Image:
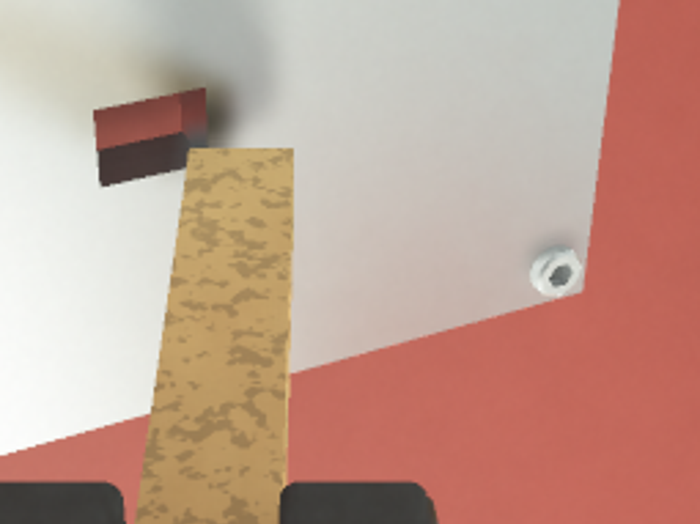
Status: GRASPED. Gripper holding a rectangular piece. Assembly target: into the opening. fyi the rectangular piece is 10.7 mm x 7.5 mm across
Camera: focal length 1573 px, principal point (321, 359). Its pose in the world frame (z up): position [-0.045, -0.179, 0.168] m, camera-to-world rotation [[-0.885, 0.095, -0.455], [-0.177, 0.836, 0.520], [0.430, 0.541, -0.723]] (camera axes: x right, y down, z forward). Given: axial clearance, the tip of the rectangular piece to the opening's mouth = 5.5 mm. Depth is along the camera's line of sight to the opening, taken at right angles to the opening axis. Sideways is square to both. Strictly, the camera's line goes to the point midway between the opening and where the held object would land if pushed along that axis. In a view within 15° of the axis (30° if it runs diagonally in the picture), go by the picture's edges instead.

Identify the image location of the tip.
(242, 178)
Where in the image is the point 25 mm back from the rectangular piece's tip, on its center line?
(231, 311)
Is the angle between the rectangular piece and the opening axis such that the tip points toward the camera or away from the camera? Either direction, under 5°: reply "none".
away
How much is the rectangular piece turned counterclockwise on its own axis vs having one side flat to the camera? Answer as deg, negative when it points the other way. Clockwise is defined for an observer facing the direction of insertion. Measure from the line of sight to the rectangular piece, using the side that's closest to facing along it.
+5.9
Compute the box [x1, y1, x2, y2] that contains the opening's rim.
[92, 87, 208, 188]
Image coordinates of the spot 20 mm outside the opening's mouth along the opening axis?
(227, 230)
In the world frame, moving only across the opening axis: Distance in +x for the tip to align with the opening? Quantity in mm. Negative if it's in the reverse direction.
+8.3
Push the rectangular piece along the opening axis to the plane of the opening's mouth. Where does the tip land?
(222, 155)
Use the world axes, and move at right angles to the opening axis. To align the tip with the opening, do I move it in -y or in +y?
-y
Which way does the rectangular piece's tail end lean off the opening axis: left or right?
left
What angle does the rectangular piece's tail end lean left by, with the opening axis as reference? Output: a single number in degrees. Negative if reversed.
+20.6
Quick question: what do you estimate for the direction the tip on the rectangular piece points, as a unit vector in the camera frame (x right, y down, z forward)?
[0.00, -0.58, 0.82]
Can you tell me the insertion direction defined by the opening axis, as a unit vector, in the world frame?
[0.00, 0.00, -1.00]
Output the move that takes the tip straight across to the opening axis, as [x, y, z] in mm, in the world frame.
[8.3, -2.4, 0.0]
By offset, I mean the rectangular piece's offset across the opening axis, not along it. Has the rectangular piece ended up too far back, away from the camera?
Yes
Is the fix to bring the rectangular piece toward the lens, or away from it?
Toward the lens, 7.4 mm.
